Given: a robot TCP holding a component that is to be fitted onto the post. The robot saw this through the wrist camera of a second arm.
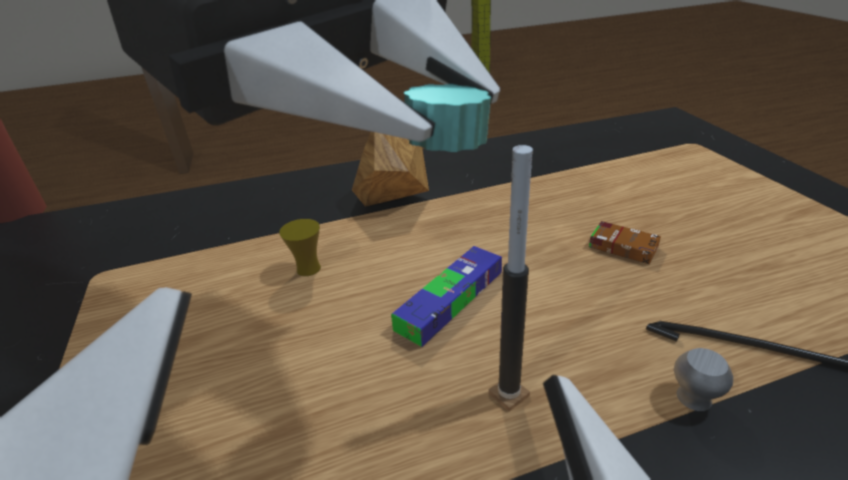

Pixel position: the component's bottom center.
[445, 137]
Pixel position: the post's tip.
[522, 149]
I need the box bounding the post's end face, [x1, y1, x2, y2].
[512, 145, 532, 153]
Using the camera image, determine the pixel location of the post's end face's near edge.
[523, 153]
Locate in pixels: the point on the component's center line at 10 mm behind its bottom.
[446, 108]
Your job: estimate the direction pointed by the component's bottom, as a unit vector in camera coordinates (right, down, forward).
[-0.03, 0.87, 0.49]
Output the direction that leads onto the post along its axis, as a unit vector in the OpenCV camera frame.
[0.06, 0.83, 0.56]
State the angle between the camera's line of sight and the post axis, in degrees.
66 degrees
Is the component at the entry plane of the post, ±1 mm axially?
no
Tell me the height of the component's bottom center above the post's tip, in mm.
7.7 mm
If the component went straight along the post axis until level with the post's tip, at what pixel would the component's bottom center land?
[445, 158]
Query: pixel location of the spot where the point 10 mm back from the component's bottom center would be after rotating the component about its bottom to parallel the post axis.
[444, 109]
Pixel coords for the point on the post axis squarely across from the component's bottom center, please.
[523, 128]
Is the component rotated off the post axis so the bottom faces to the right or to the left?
left
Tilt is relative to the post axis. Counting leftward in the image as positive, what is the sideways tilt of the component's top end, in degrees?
-4°
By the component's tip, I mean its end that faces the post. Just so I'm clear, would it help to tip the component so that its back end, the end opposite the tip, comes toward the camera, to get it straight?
Yes
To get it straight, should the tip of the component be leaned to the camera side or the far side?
Lean it 5° to the far side.
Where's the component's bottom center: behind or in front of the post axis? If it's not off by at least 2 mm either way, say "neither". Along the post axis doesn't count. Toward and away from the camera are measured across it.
in front
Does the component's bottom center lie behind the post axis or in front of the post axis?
in front
